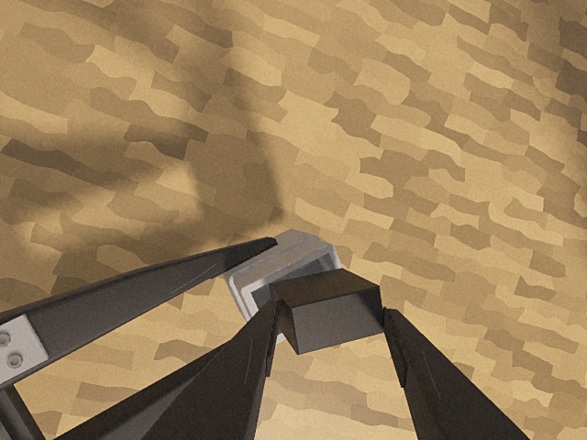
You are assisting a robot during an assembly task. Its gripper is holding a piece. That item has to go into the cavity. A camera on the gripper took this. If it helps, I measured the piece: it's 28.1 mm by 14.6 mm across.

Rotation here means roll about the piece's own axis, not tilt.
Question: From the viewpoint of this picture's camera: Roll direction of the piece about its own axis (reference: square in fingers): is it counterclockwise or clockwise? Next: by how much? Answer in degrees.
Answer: counterclockwise, 13°

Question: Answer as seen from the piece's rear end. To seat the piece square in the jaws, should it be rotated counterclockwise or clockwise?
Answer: clockwise

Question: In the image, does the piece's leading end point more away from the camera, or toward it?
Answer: away

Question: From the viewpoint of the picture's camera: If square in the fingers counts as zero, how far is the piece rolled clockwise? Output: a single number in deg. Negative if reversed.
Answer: -13
